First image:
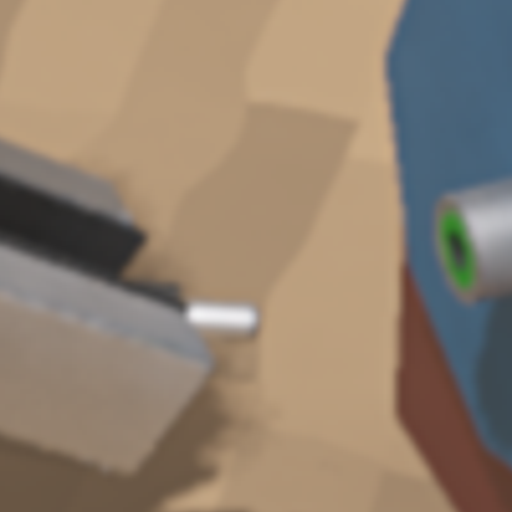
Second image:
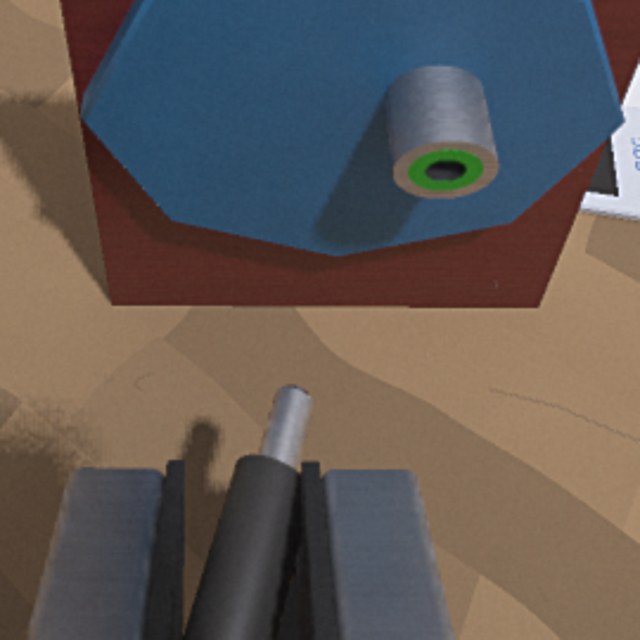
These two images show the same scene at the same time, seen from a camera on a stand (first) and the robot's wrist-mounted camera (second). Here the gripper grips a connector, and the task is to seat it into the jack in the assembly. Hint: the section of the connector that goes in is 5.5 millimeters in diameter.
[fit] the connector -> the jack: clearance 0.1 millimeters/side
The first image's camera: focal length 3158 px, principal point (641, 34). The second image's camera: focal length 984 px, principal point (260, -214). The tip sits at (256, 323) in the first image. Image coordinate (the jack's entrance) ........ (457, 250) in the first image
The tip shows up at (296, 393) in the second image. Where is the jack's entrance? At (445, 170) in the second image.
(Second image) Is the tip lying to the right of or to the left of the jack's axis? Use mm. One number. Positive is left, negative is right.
+23.1
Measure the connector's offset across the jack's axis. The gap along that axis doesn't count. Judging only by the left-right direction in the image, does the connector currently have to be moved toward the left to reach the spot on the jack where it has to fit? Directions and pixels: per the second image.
No
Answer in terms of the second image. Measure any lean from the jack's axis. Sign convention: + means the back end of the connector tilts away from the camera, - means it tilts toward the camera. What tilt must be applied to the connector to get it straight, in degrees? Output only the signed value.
+10
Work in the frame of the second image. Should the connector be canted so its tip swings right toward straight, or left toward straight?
Left
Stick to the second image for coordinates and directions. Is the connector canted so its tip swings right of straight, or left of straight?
Right
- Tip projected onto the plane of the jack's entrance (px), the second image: (292, 250)
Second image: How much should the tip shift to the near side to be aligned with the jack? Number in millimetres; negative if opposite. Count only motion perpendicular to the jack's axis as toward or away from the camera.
+19.8
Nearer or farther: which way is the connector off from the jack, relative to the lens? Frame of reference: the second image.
Farther
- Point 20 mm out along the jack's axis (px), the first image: (315, 286)
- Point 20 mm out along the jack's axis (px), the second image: (469, 321)
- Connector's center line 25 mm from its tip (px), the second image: (238, 607)
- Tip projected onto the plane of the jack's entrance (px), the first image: (389, 289)
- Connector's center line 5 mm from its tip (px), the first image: (220, 321)
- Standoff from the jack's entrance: 19.8 mm
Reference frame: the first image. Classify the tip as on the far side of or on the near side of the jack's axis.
Far side
